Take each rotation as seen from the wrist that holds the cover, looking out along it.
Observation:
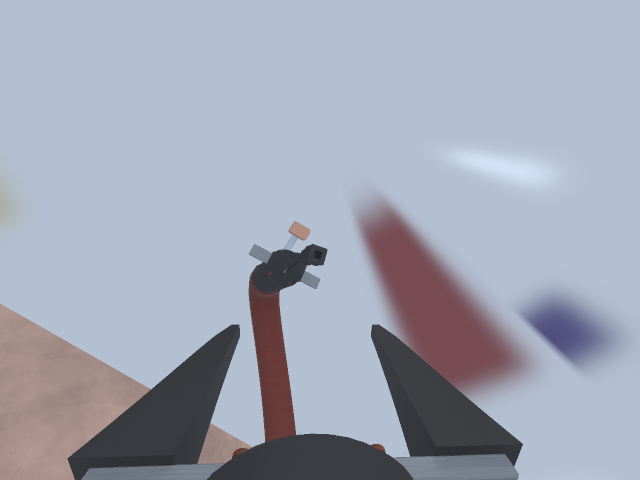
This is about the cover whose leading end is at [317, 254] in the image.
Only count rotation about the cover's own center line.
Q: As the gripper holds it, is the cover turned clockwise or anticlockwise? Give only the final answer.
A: clockwise
